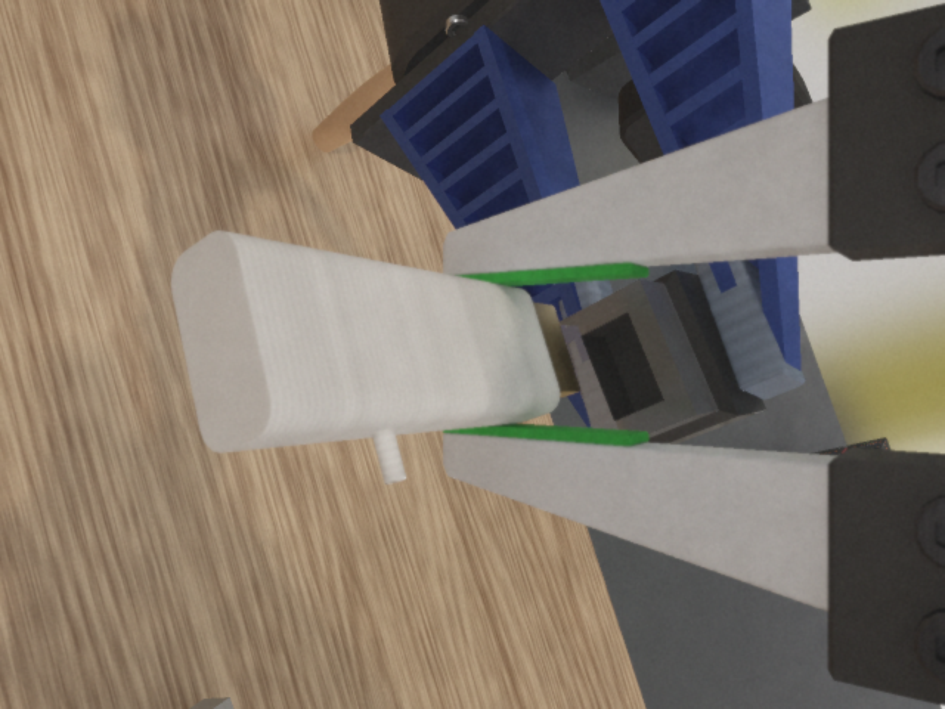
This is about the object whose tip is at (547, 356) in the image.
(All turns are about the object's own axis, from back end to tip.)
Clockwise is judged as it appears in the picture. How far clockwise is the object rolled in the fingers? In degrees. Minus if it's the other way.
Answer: -19.9
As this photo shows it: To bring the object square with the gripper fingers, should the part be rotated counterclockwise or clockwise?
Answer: clockwise
